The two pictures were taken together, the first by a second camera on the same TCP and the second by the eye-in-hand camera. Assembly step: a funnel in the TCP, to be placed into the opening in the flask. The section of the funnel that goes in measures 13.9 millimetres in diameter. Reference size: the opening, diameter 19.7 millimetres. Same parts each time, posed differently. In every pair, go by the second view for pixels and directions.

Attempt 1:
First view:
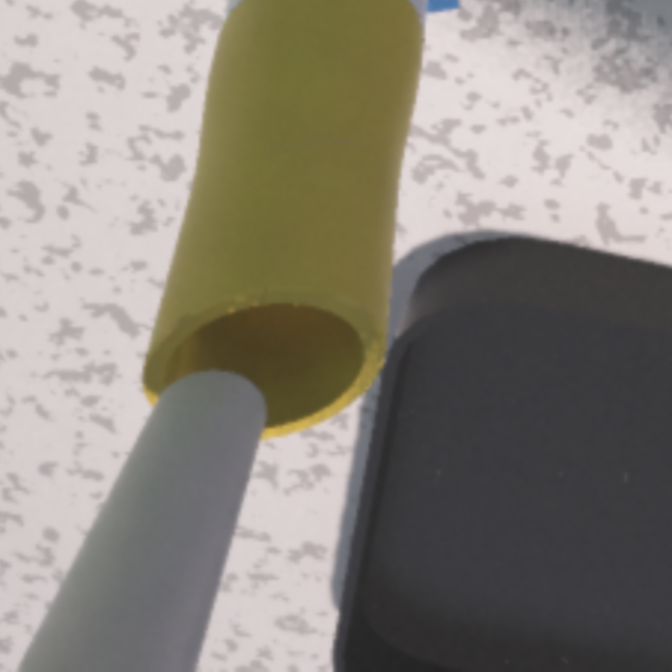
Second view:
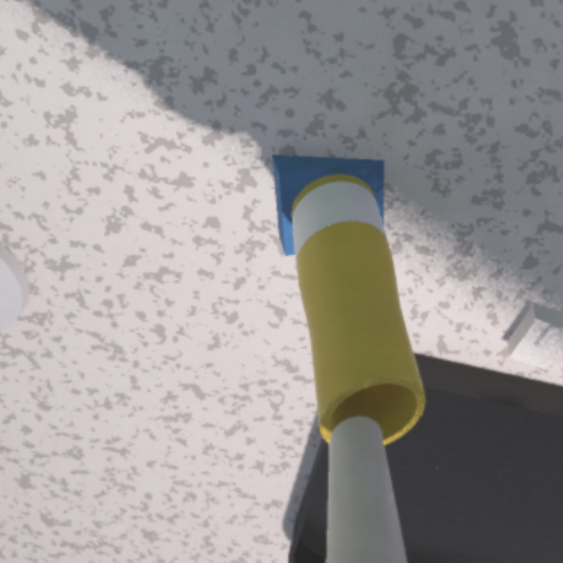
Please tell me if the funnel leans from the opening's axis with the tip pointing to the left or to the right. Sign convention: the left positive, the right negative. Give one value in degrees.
-3
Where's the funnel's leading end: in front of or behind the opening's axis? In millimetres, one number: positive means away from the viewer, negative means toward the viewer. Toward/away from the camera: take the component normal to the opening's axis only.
-1
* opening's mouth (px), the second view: [374, 415]
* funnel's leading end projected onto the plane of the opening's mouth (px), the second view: [352, 419]
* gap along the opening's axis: 4 mm

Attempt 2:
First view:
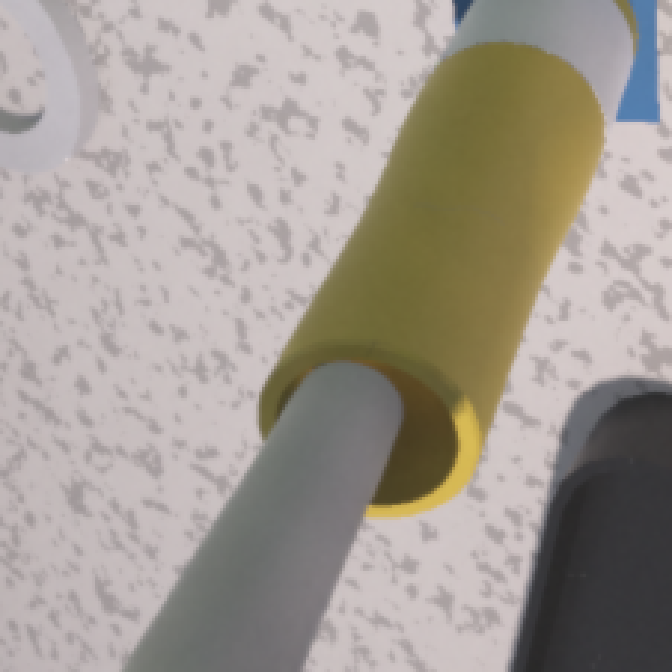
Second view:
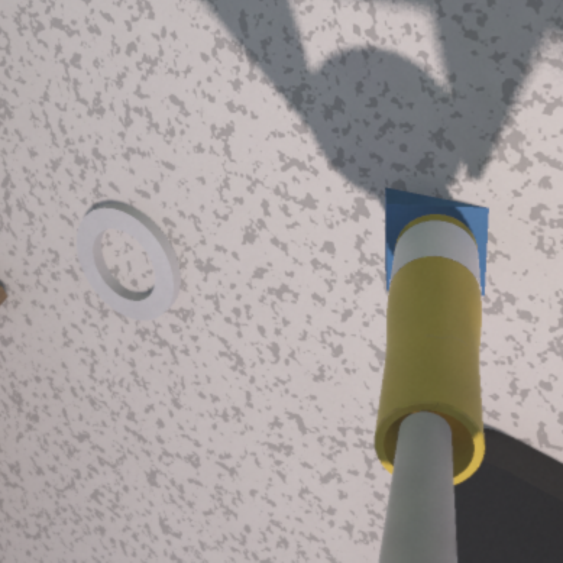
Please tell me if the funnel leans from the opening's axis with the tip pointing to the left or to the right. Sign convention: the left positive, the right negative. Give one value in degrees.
0
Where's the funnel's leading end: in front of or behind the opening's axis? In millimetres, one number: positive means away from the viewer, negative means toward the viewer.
-5
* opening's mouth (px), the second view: [428, 447]
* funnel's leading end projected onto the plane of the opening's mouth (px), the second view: [425, 429]
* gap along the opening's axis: 1 mm

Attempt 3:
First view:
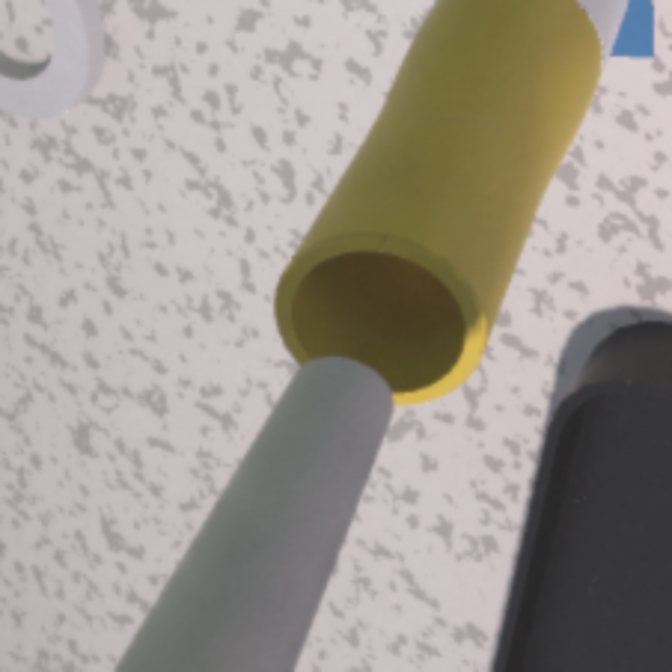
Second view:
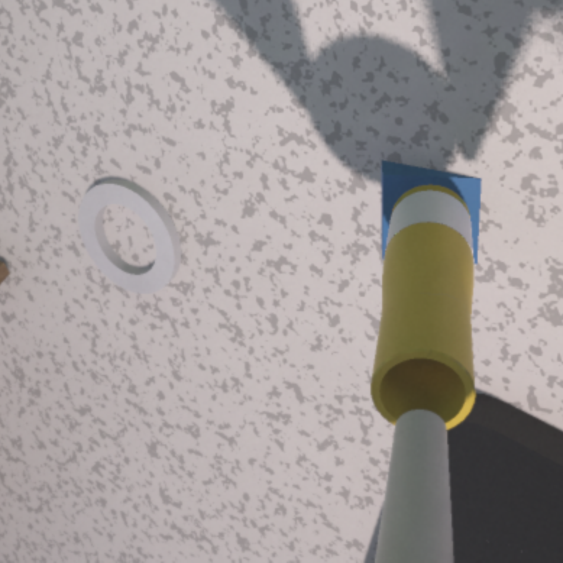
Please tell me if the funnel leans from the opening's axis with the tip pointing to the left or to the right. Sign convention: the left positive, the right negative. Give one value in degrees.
0
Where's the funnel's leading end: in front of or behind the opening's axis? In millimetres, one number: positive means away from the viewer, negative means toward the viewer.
0
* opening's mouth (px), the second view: [422, 393]
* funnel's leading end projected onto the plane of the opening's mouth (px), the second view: [422, 393]
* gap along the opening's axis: 9 mm

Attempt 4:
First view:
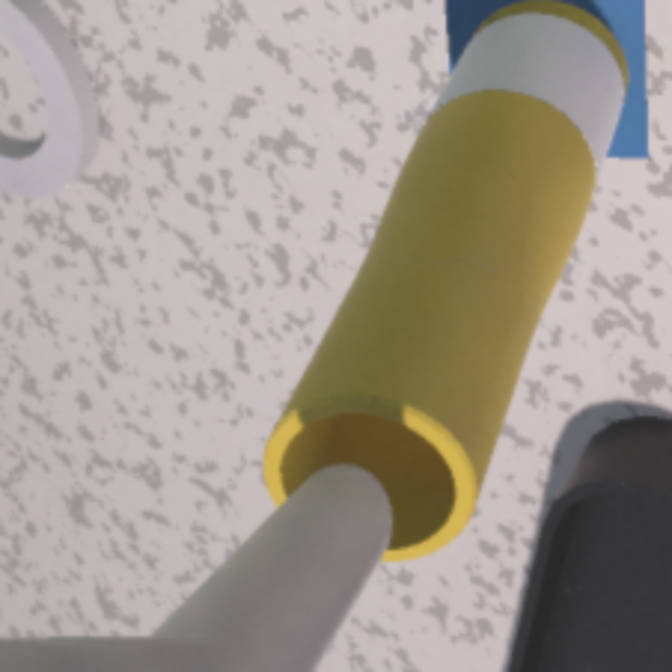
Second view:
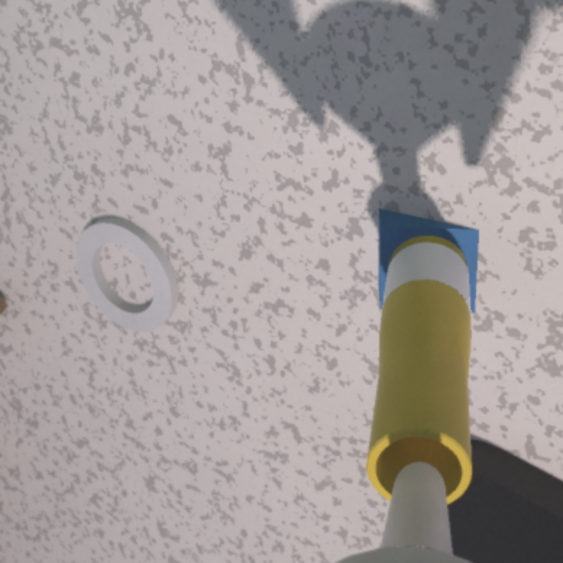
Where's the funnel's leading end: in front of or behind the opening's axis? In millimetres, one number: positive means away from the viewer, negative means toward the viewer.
-4
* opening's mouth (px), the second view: [418, 471]
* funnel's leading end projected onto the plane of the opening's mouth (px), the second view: [420, 458]
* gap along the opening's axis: 7 mm

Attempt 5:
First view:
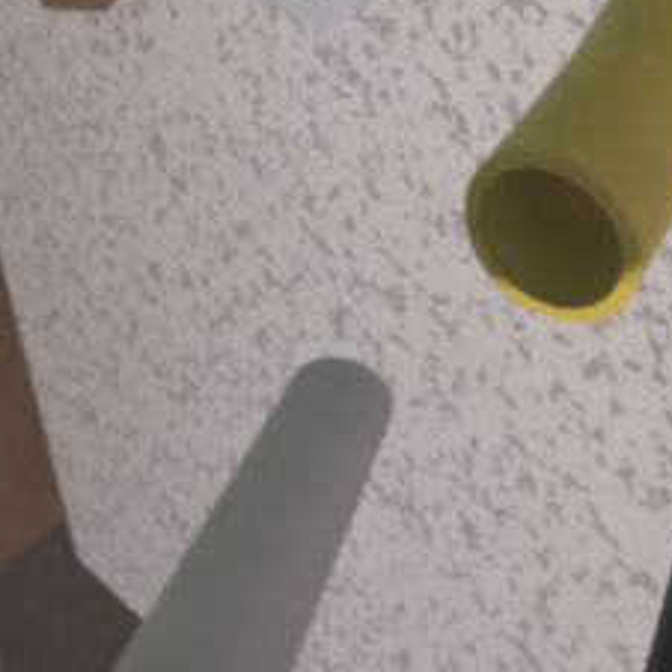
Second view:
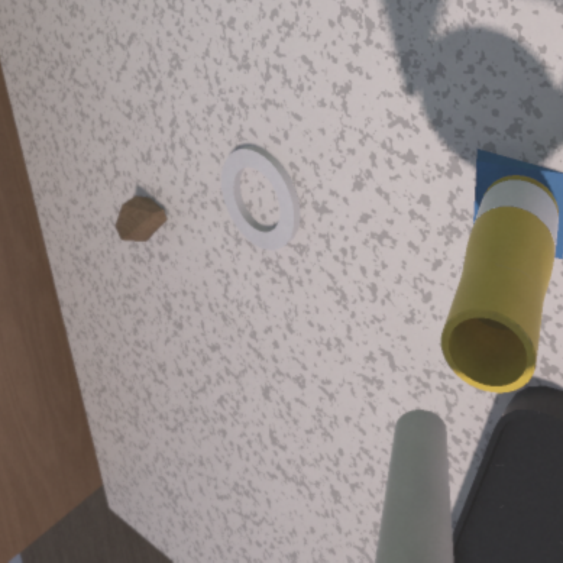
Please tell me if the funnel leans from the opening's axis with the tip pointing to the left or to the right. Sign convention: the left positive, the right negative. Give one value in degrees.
14
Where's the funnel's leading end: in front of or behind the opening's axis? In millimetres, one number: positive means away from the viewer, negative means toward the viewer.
3
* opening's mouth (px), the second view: [487, 352]
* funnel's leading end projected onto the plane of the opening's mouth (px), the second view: [448, 345]
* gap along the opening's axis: 25 mm

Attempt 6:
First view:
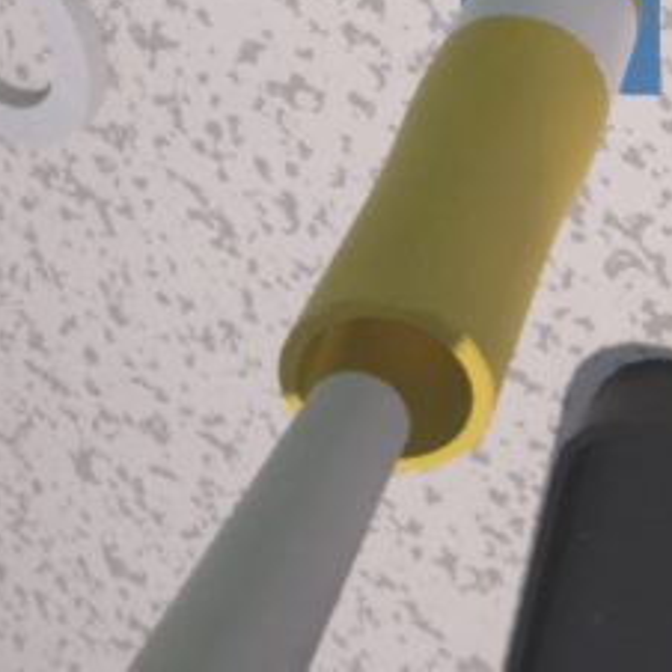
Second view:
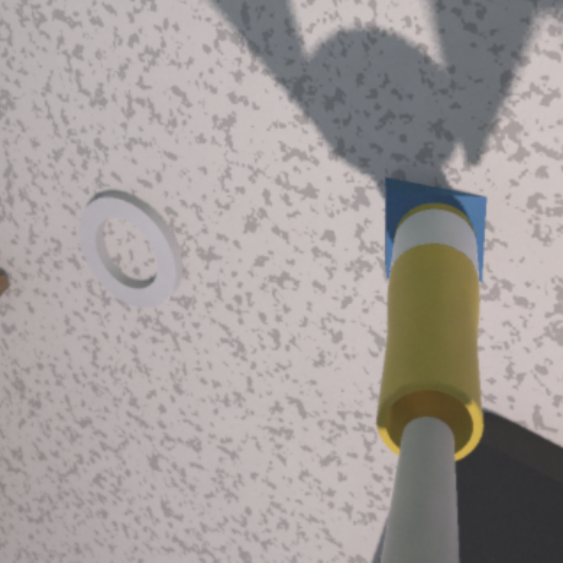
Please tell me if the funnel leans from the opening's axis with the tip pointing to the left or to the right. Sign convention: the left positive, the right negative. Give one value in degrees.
-1
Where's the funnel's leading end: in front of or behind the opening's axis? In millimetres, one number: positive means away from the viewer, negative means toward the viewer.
-3
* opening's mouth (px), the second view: [429, 425]
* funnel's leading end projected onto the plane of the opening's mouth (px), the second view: [428, 415]
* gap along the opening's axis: 6 mm
